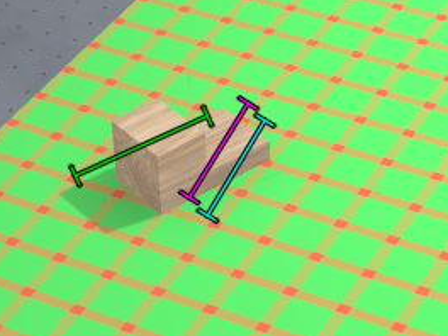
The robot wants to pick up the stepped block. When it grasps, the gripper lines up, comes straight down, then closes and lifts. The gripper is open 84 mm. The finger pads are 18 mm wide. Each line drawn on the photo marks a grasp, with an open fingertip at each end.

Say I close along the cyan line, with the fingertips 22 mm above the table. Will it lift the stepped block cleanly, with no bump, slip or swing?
No
